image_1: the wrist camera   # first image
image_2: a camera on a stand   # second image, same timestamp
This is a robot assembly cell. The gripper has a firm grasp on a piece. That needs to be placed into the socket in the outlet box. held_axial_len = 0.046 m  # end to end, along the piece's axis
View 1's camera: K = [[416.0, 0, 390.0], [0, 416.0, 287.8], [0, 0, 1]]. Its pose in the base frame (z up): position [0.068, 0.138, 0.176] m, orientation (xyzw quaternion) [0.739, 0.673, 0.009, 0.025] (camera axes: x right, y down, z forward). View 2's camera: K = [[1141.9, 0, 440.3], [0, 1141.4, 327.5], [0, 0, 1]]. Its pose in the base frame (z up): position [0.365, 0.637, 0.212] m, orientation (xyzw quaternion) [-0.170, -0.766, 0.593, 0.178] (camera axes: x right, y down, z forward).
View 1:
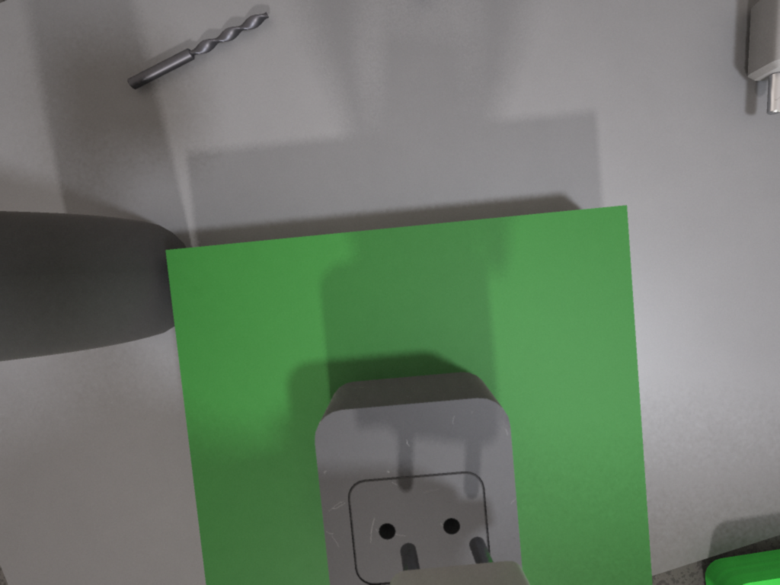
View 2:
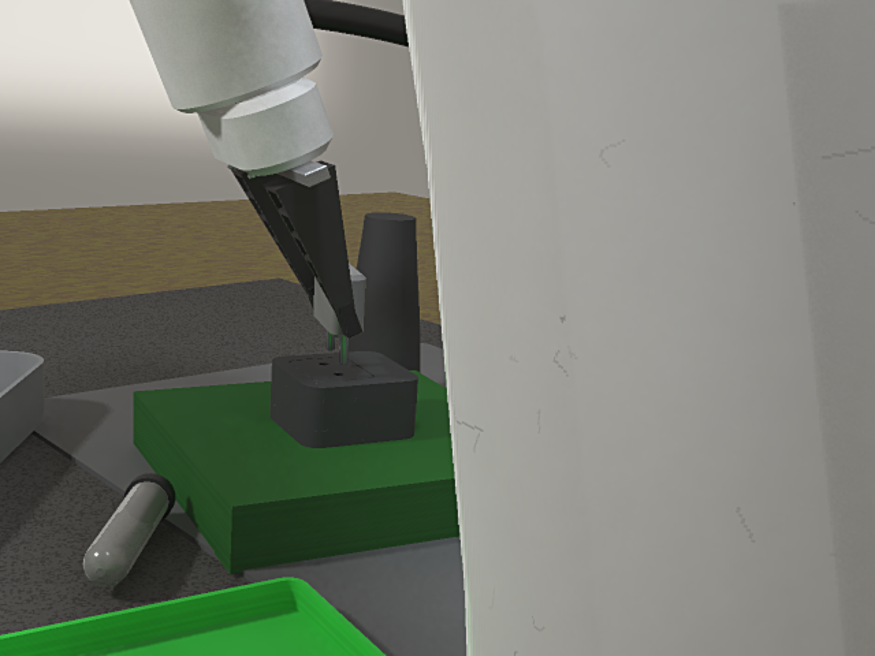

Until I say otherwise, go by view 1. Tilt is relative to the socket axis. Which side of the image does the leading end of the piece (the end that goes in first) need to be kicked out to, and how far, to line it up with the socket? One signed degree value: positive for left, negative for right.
-5.4°
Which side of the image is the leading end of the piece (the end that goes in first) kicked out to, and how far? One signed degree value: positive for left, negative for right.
5.4°
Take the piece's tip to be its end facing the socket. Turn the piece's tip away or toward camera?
away
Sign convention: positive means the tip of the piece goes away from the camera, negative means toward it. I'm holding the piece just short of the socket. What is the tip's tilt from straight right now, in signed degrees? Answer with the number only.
-3.3
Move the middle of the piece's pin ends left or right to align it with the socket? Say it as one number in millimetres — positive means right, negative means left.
-5.9
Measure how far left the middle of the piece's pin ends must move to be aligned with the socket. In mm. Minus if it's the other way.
5.9
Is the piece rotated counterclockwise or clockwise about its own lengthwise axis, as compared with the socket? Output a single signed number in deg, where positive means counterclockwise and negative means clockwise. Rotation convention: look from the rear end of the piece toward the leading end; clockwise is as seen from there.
-3.4
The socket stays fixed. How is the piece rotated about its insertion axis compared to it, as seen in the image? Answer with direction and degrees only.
clockwise 3.4 degrees
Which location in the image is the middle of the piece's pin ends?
(442, 545)
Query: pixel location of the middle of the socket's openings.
(419, 528)
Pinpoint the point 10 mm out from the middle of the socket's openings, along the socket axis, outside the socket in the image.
(421, 552)
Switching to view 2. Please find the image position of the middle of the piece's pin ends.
(336, 356)
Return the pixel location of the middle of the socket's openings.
(331, 369)
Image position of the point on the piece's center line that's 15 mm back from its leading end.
(337, 327)
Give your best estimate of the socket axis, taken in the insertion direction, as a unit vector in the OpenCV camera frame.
[-0.07, 0.97, 0.23]
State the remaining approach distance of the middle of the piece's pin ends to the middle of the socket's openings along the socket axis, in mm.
8.2 mm
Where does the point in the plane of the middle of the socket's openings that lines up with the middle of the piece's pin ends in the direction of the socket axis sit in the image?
(335, 372)
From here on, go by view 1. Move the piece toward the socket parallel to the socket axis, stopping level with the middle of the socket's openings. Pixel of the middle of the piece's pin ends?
(439, 527)
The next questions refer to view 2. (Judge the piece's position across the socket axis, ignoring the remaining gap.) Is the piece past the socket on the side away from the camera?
No
